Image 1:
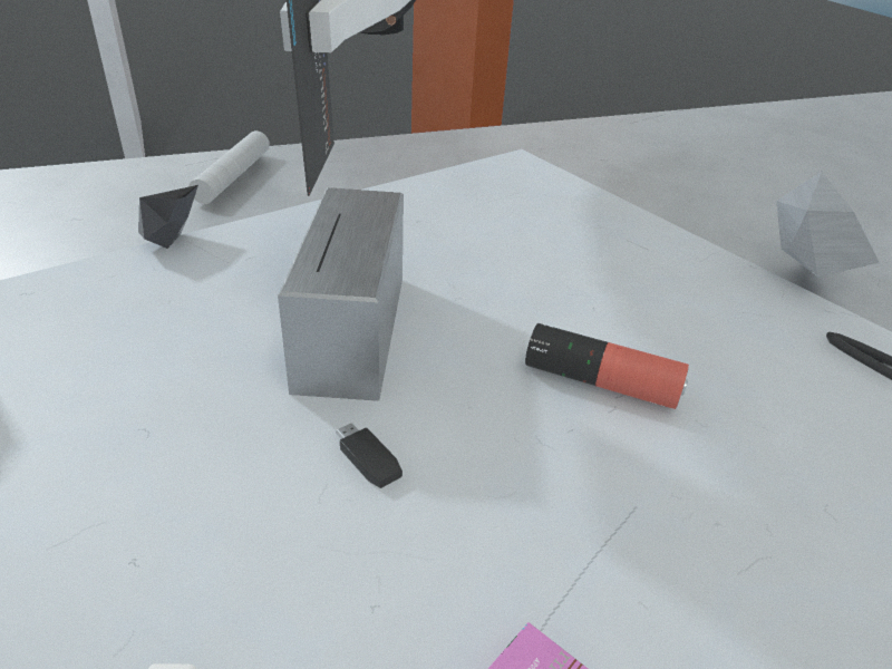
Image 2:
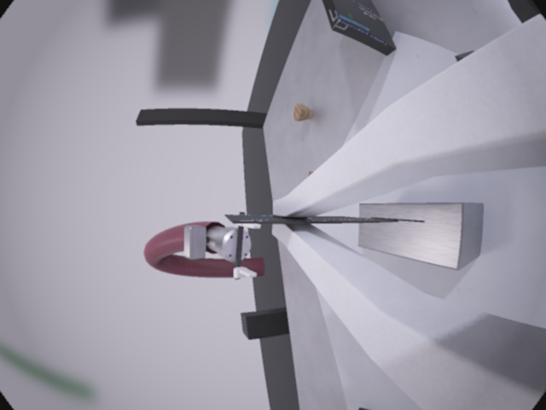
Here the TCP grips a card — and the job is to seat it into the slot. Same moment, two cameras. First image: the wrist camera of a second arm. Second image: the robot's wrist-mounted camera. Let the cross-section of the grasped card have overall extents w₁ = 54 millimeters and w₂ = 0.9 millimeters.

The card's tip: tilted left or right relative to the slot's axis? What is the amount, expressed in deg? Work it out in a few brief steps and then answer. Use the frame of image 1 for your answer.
Tip at (321, 168)
30 mm back along its center line: (315, 96)
If it were straight, that would be at (317, 96)
The difference has a component of 2.3 px left
At about 2.58 px/mm, that's 2.3 / 2.58 = 0.9 mm
Its rear end leans asin(0.9 / 30) = 2° that way, so its tip points right
Final answer: Right, 2 degrees
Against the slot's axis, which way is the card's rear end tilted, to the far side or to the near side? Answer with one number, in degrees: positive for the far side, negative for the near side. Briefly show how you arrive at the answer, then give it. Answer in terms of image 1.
Tip at (321, 168)
30 mm back along its center line: (315, 96)
If it were straight, that would be at (317, 96)
The difference has a component of 0.0 px to the near side
At about 0.81 px/mm, that's 0.0 / 0.81 = 0.0 mm
Its rear end leans asin(0.0 / 30) = 0° that way
Final answer: 0
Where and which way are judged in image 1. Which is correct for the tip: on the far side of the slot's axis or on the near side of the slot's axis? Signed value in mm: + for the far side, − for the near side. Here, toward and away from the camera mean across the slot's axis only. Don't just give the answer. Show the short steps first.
Image 1: tip at (321, 168), slot at (329, 240)
Image 2: tip at (366, 218), slot at (395, 219)
Let g be the gap along the axis, d the offset away from image 1's camera, and s the offset to the right in image 1
s ≈ -1.4 mm
In image 1 it looks 30.1 mm out along the axis: 0.88 g + 0.48 d = 30.1
In image 2 it looks 18.7 mm out along the axis: 0.63 g - 0.77 d - 0.09 s = 18.7
Solving: g = 32.7 mm, d = 2.7 mm
Final answer: 2.7
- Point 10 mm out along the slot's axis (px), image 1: (328, 220)
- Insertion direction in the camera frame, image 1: [-0.05, 0.80, 0.60]
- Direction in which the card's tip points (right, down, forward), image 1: [-0.02, 0.80, 0.60]
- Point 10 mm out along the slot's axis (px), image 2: (386, 220)
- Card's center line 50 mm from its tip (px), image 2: (296, 218)
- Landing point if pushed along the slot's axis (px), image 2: (397, 217)
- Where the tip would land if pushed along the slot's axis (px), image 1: (326, 237)
